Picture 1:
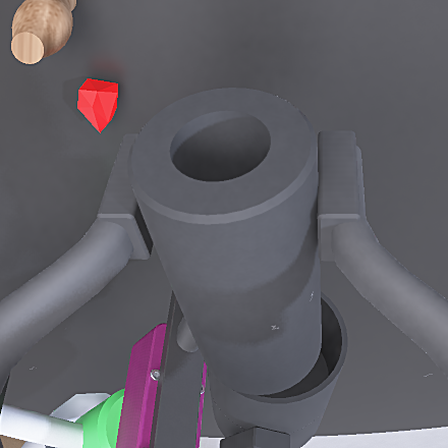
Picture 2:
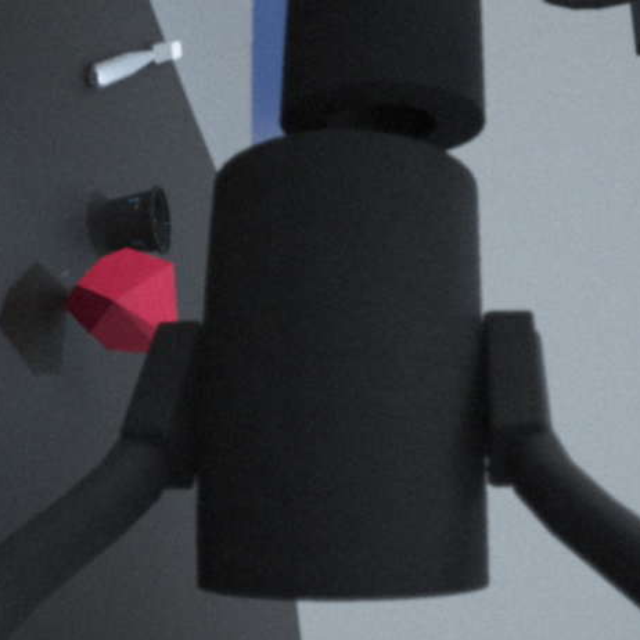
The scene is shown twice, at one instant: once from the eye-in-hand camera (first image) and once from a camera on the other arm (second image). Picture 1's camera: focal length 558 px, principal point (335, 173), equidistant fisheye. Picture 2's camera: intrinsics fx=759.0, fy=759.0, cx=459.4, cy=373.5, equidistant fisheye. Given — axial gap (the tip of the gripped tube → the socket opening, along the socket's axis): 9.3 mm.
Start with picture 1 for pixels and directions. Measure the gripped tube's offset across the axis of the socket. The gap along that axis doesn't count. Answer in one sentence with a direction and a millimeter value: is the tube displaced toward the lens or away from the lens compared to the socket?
It is displaced 5.9 mm toward the lens.
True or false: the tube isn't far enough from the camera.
True
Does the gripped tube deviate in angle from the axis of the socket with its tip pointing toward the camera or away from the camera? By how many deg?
0°
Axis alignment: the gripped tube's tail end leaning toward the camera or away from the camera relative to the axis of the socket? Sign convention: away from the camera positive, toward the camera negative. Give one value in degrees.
0
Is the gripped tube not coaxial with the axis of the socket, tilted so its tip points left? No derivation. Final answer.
No
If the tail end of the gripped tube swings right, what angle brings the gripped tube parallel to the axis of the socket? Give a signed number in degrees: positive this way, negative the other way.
+8
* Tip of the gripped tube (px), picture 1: (260, 338)
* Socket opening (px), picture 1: (275, 336)
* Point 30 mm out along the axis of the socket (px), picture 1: (283, 276)
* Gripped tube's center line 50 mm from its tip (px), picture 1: (233, 211)
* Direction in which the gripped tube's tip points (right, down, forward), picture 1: [-0.01, 0.69, 0.73]
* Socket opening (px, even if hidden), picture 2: (345, 194)
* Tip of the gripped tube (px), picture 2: (382, 125)
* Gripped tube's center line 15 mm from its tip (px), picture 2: (383, 37)
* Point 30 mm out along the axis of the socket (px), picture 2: (352, 33)
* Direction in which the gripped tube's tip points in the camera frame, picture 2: [0.02, 1.00, -0.06]
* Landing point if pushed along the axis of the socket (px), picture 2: (381, 181)
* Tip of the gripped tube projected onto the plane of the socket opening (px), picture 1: (259, 354)
